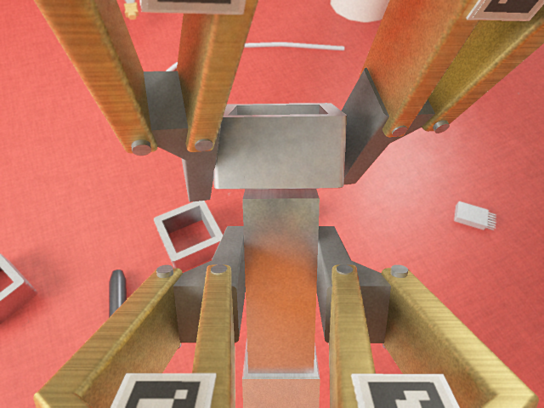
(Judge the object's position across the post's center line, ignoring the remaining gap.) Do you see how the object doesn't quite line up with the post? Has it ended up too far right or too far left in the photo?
It's ended up too far left.
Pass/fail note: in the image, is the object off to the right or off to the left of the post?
Off to the left
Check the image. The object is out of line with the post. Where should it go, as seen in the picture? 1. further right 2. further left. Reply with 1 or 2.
1
